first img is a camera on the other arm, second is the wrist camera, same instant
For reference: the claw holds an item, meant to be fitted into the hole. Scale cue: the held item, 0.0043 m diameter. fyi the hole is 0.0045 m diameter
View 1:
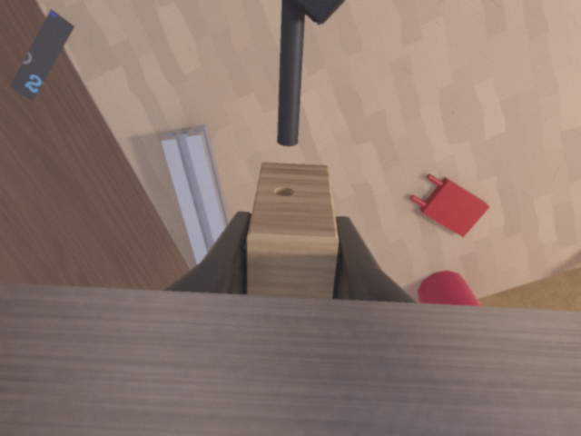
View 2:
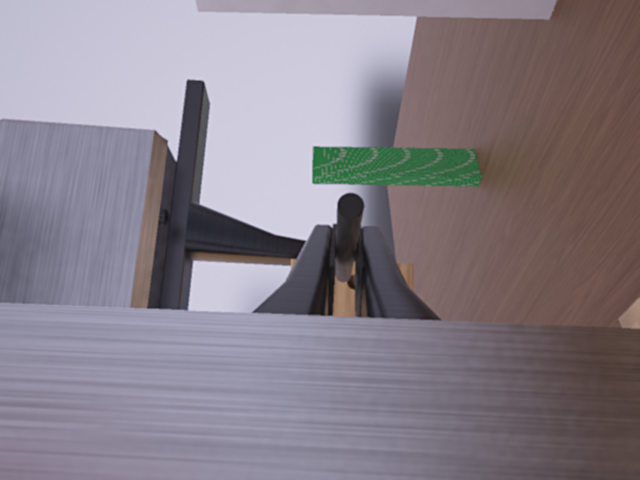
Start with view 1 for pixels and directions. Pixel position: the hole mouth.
[284, 191]

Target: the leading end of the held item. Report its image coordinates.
[287, 143]

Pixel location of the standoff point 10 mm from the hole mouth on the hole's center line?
[285, 149]

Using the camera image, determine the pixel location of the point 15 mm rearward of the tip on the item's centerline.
[290, 67]

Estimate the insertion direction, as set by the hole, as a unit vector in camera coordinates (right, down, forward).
[-0.04, 0.87, 0.49]

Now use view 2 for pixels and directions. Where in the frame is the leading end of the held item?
[343, 274]

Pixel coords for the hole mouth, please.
[354, 282]

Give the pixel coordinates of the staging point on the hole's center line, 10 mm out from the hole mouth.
[356, 275]

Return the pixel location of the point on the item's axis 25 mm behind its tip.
[345, 253]

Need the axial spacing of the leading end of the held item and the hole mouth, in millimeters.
12.7

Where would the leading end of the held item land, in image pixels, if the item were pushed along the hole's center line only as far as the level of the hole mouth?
[342, 282]

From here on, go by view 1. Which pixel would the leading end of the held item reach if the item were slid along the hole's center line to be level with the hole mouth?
[285, 198]

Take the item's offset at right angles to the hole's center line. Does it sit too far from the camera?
No.

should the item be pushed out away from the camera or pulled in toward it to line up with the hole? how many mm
pushed out away from the camera, 3.5 mm
